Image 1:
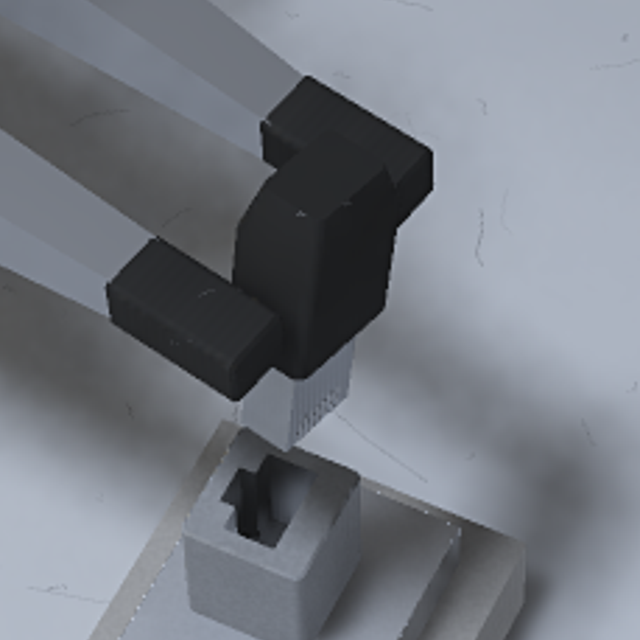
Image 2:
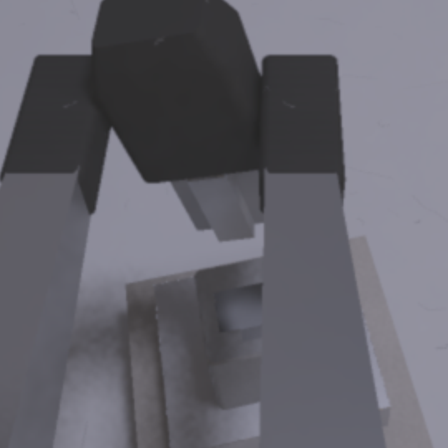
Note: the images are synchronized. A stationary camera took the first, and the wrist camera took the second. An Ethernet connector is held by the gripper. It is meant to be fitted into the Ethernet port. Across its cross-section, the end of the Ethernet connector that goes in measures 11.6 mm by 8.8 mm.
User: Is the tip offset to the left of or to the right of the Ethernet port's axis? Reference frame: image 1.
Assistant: Right

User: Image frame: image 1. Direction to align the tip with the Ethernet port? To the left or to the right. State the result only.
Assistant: Left

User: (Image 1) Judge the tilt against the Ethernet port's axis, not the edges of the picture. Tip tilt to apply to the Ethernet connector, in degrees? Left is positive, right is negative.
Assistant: -7°

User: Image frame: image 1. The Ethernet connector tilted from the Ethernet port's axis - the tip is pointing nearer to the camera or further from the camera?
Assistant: Nearer

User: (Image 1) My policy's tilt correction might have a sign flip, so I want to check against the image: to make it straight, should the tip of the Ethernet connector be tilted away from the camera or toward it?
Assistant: The tip should be tilted away from the camera.

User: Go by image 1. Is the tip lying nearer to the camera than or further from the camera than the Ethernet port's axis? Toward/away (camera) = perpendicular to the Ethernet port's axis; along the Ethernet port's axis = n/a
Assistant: Nearer

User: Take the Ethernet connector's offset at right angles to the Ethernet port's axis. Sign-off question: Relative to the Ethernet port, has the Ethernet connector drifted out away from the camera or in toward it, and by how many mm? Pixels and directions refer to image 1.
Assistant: In toward the camera, 2 mm

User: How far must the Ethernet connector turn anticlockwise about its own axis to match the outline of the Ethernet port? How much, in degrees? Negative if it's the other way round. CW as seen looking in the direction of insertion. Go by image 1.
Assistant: 12
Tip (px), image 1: (294, 411)
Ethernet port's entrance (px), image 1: (270, 501)
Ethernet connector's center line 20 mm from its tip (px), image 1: (309, 291)
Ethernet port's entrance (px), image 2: (253, 304)
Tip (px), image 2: (238, 207)
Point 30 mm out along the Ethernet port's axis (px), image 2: (238, 198)
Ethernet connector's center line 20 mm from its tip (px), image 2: (197, 118)
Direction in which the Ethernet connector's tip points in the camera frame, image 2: [0.21, 0.66, 0.72]
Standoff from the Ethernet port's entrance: 22 mm
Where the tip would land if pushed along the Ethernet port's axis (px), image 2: (249, 283)
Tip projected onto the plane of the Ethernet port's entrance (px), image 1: (299, 513)

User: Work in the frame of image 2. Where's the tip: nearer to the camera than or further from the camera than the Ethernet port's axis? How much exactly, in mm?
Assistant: 4 mm further

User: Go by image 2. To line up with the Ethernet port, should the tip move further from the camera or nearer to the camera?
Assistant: Nearer
